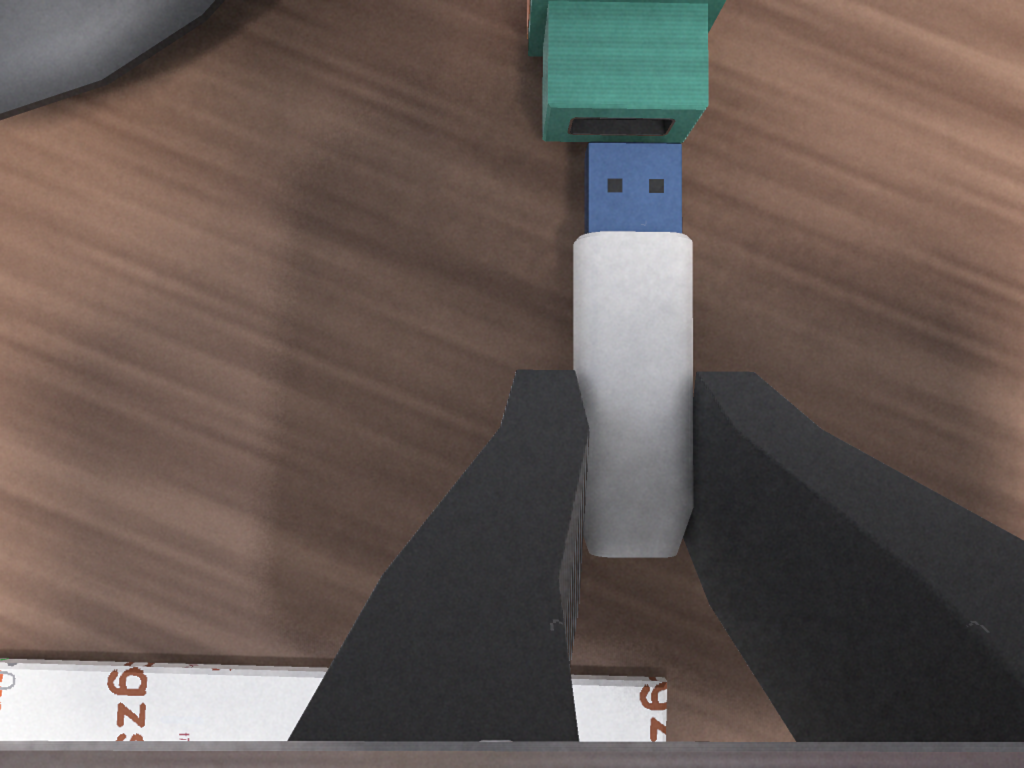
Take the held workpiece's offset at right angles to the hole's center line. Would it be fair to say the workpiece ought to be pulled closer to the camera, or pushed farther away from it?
pulled
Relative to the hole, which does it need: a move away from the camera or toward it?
toward
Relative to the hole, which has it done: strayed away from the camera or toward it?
away
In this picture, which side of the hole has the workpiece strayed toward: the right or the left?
It has strayed toward the right.
